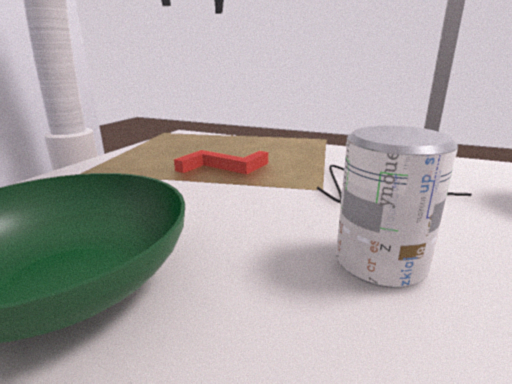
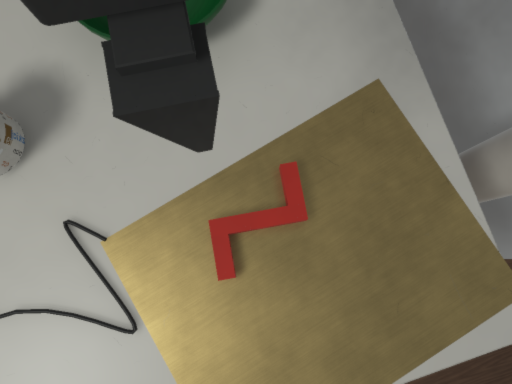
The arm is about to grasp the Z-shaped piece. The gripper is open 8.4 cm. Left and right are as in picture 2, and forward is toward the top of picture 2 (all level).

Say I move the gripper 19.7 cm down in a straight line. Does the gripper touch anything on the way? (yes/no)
no
